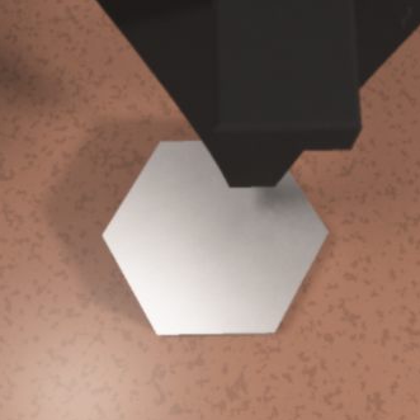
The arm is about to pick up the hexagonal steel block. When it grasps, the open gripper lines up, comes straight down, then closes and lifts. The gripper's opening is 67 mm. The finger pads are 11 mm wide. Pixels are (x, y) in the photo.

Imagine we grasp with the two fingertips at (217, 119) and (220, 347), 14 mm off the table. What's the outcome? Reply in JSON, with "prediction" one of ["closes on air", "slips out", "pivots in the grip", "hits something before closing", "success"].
{"prediction": "success"}
